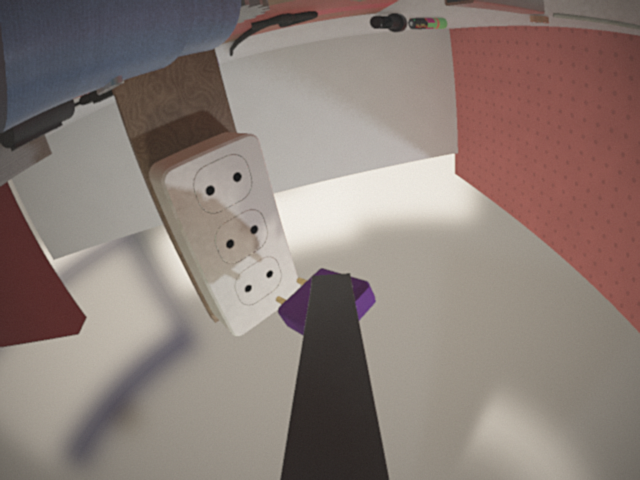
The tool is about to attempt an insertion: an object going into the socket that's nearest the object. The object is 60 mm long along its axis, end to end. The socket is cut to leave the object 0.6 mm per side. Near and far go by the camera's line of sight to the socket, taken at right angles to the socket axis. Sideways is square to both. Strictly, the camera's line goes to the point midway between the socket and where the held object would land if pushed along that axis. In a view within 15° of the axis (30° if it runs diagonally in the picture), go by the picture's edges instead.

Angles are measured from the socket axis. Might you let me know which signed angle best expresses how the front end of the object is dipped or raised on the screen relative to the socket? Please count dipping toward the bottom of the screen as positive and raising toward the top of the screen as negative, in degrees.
+5°
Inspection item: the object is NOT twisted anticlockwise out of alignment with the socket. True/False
False
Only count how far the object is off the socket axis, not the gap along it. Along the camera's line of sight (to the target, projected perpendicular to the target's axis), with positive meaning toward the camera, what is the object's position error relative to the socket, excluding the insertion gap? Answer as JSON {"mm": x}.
{"mm": -3.3}
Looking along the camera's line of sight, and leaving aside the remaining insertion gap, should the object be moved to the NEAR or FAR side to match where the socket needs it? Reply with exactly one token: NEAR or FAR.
NEAR
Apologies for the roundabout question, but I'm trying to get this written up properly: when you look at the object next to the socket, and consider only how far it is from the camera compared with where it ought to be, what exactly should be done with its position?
Move it closer to the camera
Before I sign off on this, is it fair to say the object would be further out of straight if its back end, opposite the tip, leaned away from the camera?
No
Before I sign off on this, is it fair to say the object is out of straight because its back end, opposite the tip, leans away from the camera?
No
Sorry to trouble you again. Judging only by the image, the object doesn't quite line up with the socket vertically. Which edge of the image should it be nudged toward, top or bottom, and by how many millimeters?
Bottom, 6.7 mm
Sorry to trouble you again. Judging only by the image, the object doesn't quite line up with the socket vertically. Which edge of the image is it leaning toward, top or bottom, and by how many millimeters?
Top, 6.7 mm
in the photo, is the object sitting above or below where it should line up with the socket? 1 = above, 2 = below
1
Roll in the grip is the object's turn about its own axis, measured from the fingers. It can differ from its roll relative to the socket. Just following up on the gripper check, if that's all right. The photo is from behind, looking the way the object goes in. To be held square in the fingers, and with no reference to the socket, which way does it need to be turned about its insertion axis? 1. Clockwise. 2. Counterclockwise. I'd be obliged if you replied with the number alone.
1
